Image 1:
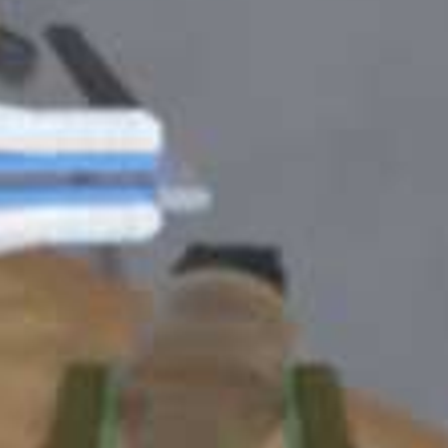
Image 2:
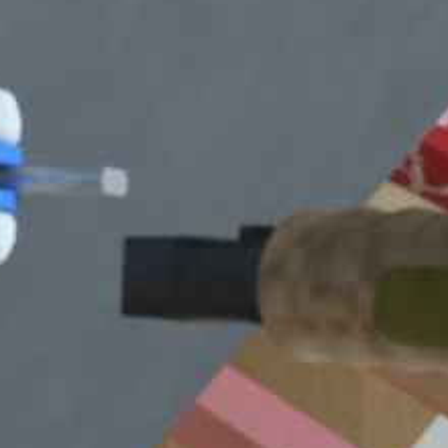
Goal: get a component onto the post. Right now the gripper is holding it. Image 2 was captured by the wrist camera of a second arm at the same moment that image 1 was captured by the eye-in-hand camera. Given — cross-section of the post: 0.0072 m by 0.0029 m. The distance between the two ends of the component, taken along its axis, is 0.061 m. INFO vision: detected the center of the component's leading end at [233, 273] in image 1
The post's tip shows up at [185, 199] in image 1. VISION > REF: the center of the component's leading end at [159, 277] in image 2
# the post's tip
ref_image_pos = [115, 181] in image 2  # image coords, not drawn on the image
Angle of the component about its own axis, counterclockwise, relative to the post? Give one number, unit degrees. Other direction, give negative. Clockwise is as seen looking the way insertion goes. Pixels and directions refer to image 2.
1
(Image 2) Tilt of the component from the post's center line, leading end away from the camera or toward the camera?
away
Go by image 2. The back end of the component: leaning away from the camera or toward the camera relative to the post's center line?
toward
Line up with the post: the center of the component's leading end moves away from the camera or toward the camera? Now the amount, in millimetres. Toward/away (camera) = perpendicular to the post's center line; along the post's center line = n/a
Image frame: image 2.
6.0 mm toward
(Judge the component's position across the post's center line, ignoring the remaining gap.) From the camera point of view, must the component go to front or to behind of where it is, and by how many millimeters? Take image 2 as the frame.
To front, 6.0 mm
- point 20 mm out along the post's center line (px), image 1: [217, 243]
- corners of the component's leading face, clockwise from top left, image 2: [121, 235], [198, 240], [194, 317], [118, 316]
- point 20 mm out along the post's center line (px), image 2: [293, 183]
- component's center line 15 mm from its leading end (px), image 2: [268, 282]
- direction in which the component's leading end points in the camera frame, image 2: [-0.67, -0.04, 0.74]
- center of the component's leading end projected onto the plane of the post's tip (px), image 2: [132, 276]
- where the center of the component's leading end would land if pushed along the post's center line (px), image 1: [228, 265]
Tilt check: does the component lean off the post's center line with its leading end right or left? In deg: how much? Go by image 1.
19° right
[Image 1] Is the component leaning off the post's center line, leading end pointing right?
yes
